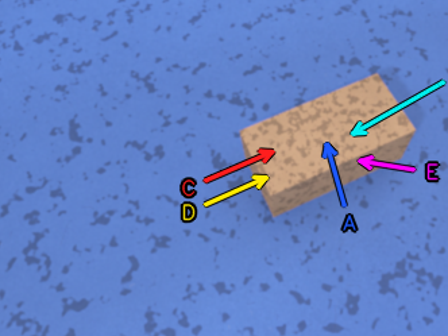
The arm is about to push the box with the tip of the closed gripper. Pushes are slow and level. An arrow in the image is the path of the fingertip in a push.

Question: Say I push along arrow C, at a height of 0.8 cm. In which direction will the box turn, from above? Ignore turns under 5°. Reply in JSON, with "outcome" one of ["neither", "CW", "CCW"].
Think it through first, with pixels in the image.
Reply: The push goes from (205, 180) to (272, 151).
In the image, it goes mostly right.
The center of mass is at (325, 145). Projected to the push's height, it's at (324, 153).
The push's line passes above the center of mass.
Pushing right, above the center of mass, turns it clockwise.
Answer: {"outcome": "CW"}
